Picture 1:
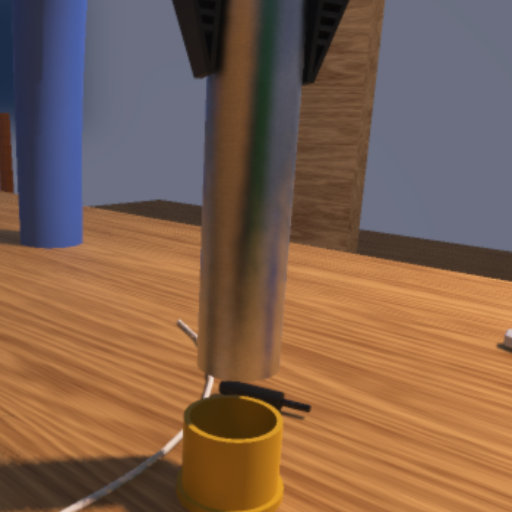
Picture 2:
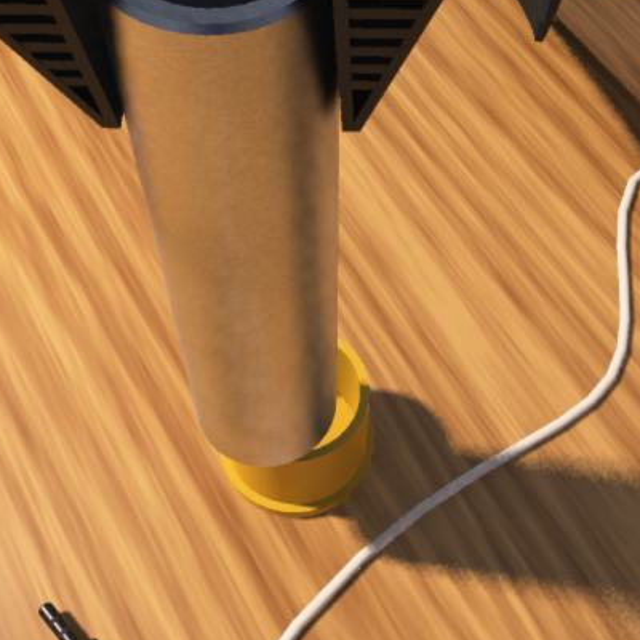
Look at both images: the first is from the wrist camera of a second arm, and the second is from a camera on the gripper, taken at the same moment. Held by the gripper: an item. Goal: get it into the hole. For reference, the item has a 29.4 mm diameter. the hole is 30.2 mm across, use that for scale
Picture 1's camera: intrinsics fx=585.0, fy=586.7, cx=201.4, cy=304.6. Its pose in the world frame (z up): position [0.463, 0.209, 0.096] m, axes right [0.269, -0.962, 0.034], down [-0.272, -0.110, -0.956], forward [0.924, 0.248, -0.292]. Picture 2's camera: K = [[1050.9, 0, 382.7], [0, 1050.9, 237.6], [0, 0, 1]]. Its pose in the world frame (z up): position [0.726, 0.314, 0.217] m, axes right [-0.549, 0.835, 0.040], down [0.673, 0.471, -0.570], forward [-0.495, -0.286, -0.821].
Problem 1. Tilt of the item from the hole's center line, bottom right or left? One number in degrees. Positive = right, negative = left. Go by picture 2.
0
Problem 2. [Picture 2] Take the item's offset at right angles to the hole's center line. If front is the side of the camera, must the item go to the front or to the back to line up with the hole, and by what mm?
To the back, 9.3 mm.
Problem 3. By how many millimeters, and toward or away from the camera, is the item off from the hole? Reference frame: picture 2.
9.3 mm toward the camera.
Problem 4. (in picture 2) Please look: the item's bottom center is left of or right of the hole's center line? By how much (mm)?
left, 6.1 mm
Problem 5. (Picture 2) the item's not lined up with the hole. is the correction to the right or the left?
to the right
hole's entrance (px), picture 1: (233, 416)
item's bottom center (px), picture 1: (238, 364)
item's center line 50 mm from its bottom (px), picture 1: (245, 224)
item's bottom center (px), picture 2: (266, 401)
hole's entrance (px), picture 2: (294, 390)
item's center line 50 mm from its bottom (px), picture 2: (252, 272)
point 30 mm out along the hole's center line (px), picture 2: (289, 324)
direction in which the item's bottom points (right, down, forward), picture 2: [-0.04, 0.57, 0.82]
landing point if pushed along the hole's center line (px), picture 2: (270, 431)
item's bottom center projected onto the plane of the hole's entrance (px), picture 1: (235, 402)
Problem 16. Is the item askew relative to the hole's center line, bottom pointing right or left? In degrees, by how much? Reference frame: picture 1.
0°
